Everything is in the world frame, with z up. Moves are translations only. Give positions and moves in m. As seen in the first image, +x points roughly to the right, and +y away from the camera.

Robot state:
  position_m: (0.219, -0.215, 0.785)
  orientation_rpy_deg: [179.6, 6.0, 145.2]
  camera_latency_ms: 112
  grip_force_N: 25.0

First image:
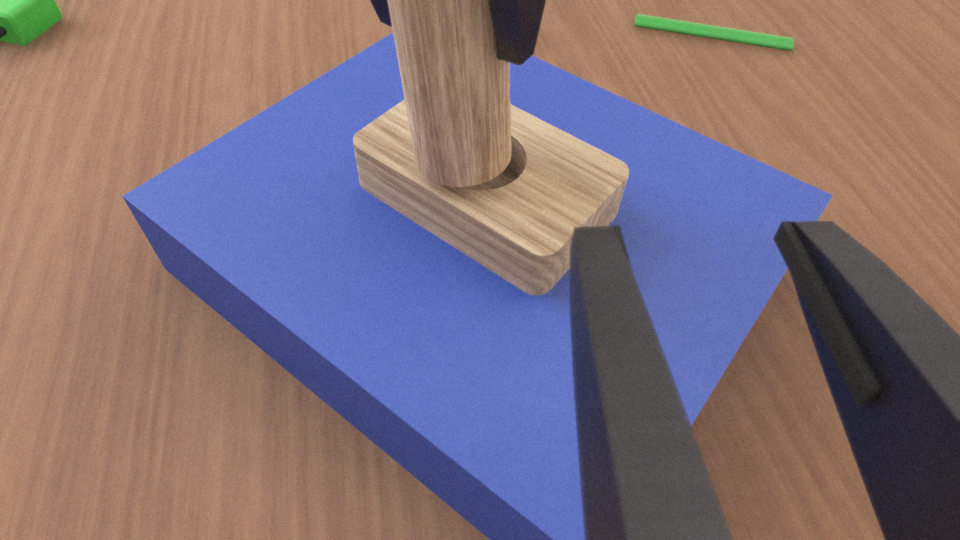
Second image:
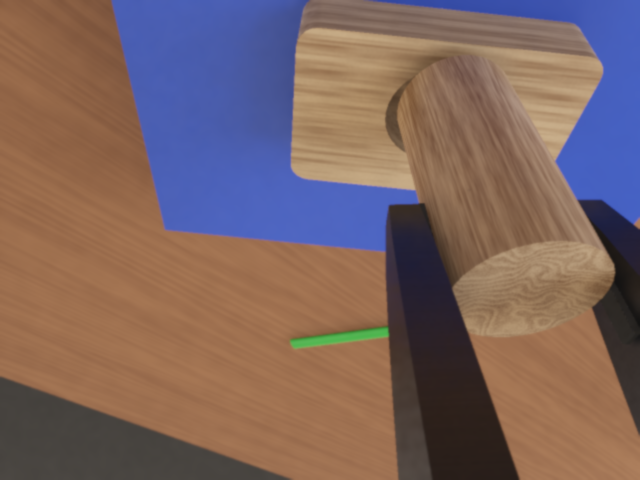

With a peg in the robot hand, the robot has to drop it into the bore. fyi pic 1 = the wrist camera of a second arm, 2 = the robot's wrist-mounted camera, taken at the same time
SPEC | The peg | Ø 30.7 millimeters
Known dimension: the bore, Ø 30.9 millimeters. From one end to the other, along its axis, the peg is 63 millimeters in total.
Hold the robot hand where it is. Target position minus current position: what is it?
(0.000, 0.000, 0.000)

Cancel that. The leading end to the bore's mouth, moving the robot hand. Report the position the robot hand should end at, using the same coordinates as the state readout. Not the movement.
(0.224, -0.212, 0.781)
